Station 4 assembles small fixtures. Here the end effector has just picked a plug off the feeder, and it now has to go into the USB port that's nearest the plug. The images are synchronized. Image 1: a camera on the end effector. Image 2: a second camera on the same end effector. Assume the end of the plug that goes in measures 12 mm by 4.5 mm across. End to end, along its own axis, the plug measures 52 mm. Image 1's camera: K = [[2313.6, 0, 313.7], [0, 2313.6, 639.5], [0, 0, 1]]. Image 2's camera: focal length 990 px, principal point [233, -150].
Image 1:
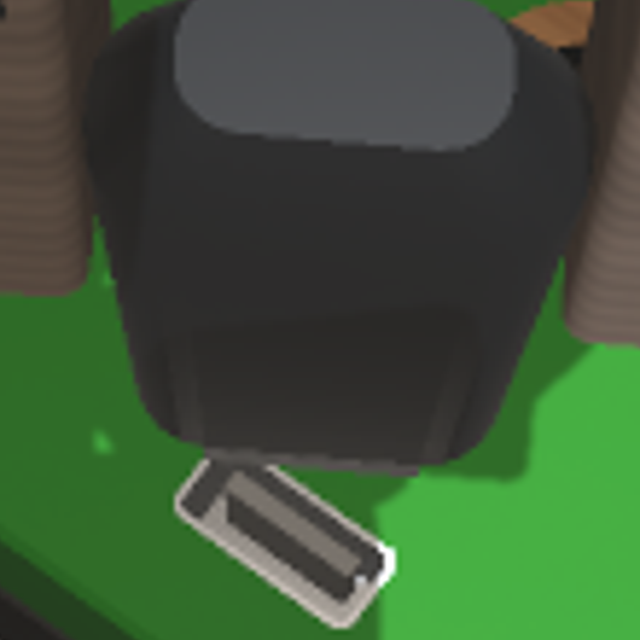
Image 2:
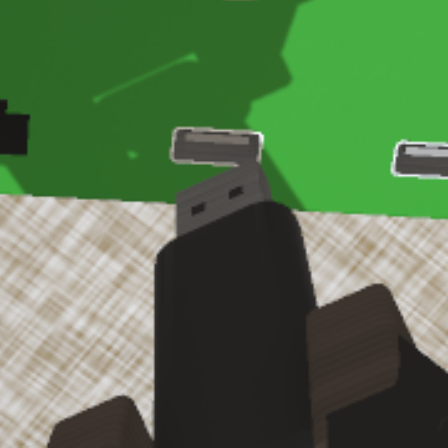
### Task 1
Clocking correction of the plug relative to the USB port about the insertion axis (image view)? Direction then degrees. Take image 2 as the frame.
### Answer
CW 31 deg

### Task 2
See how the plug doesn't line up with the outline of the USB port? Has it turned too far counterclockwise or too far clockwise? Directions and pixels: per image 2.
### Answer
counterclockwise

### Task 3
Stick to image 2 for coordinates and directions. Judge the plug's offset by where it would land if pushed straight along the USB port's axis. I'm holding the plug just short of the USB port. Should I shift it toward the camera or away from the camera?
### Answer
I should shift it away from the camera.

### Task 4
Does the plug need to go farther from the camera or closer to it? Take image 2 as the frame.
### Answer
Farther from the camera, by 3.3 mm.
